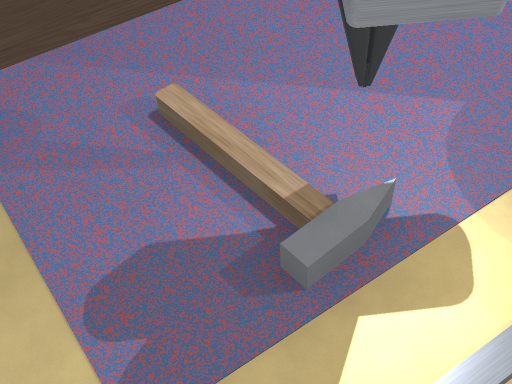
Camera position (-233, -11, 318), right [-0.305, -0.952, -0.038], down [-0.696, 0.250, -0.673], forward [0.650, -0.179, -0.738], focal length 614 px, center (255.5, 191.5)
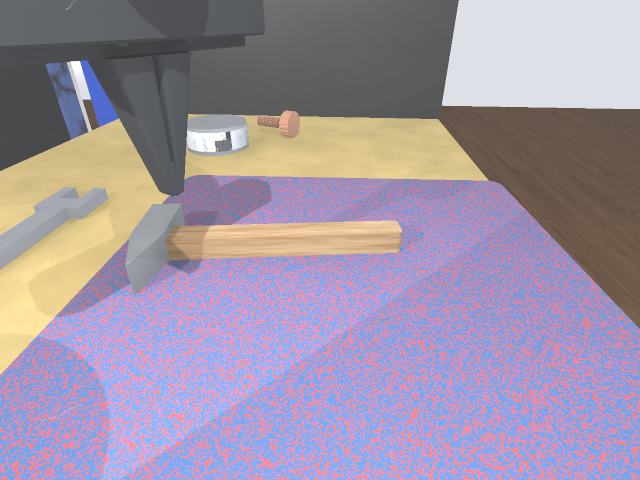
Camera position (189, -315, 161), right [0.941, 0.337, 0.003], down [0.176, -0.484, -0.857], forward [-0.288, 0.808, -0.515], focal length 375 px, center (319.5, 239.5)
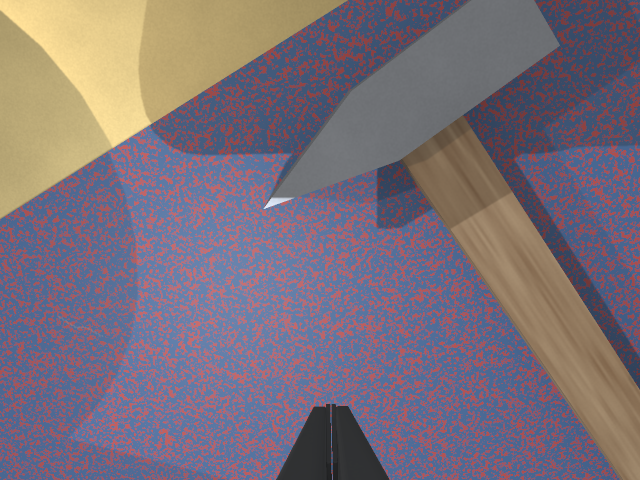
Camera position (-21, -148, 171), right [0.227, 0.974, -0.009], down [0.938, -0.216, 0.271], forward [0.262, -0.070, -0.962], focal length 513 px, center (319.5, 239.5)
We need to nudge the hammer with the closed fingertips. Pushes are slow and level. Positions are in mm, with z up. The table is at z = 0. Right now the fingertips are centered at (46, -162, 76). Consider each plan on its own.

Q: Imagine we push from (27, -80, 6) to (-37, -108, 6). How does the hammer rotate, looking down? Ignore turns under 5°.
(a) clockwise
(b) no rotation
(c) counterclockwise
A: c

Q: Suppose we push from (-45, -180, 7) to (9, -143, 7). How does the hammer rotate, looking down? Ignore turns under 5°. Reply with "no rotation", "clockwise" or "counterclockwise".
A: counterclockwise

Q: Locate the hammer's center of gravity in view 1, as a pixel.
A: (323, 223)

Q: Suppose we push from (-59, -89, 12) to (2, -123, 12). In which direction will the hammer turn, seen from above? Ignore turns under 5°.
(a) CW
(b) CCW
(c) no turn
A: a

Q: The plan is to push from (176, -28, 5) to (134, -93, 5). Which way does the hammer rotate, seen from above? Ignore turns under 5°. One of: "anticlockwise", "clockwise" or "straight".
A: clockwise

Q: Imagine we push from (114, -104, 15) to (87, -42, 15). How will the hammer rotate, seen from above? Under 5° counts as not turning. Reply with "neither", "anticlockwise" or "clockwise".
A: anticlockwise
